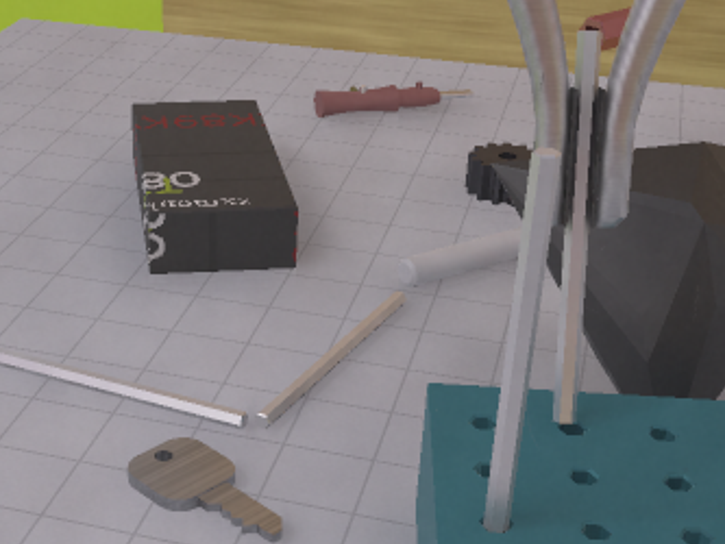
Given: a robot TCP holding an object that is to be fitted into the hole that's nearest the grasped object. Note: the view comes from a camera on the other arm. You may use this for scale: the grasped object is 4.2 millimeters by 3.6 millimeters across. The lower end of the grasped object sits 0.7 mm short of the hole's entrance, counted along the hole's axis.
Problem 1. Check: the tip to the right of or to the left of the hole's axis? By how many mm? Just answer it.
1.7 mm left
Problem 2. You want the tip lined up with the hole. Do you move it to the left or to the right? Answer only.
Right
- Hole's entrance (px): (572, 427)
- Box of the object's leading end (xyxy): [552, 420, 575, 424]
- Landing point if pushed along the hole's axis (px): (563, 425)
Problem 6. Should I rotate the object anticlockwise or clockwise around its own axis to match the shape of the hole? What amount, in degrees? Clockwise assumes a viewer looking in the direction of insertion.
Unclear from this view: somewhere between 15 degrees clockwise and 27 degrees anticlockwise. A closer look or another angle would help.
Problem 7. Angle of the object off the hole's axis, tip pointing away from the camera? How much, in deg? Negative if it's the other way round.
-20
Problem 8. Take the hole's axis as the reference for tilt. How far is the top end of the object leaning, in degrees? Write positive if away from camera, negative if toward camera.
+20°
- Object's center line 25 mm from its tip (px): (572, 287)
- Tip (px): (563, 422)
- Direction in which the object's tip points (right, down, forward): [-0.02, 0.99, 0.15]
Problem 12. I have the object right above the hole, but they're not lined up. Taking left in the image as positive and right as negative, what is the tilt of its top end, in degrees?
5°
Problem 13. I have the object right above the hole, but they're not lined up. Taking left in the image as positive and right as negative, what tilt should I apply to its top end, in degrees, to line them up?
-5°
